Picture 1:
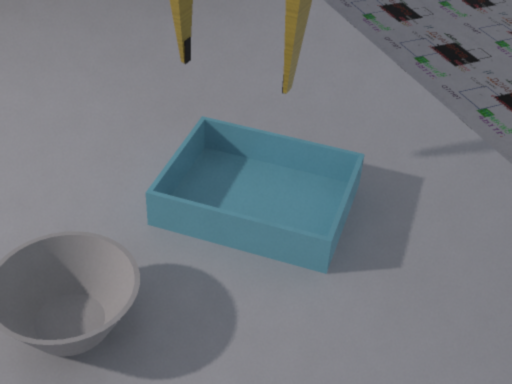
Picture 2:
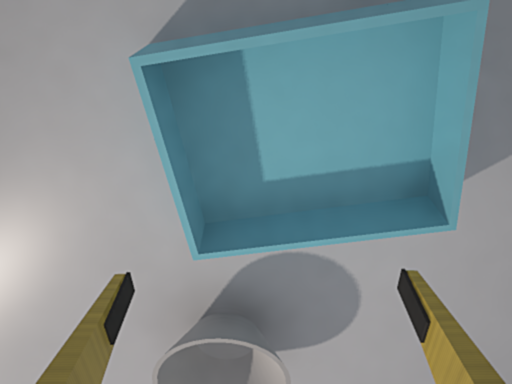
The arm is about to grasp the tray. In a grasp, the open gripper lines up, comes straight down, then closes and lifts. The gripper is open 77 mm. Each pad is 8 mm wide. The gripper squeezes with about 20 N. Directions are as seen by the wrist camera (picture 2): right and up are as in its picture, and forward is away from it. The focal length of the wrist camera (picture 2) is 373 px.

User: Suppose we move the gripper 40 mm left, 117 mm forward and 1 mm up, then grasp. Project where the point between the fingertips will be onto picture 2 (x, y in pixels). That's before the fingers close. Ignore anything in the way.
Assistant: [193, 231]

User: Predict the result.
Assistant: A finger hits the tray on the way in.

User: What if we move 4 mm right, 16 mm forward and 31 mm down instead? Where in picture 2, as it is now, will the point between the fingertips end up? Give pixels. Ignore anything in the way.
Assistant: [275, 360]

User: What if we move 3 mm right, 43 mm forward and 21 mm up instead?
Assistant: [269, 202]

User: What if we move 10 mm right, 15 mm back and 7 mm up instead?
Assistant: [306, 263]

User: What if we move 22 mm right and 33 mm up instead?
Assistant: [340, 164]

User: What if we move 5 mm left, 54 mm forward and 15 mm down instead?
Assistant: [251, 283]

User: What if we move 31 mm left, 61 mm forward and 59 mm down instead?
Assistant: [192, 378]

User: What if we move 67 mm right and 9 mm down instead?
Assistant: [497, 311]
